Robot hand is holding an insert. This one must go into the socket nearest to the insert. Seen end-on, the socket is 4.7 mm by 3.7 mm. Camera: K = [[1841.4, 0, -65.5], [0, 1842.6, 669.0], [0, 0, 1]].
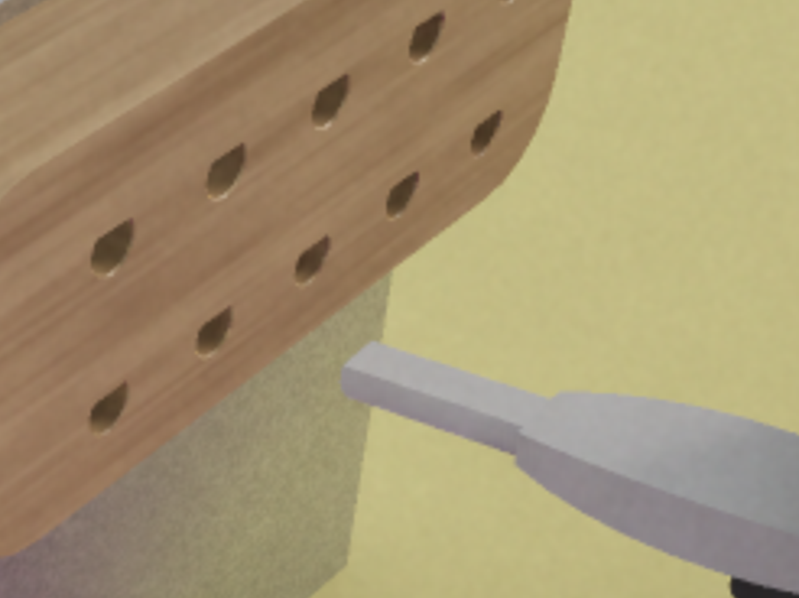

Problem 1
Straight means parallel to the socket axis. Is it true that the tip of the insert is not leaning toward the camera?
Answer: Yes

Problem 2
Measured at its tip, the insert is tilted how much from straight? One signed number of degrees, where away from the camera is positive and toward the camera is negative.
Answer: +4°

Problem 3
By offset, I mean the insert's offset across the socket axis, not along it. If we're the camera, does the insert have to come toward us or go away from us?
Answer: toward us

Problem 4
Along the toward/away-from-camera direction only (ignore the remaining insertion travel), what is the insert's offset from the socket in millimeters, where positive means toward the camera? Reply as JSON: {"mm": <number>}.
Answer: {"mm": -3.9}

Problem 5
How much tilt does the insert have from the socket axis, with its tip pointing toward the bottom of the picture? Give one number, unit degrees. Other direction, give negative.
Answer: 7

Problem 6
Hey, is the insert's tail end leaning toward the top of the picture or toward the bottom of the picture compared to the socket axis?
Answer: up
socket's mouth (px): (113, 246)
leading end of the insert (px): (356, 367)
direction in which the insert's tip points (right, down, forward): [-0.72, -0.38, 0.58]
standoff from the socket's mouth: 20.4 mm
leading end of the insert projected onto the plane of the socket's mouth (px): (137, 259)
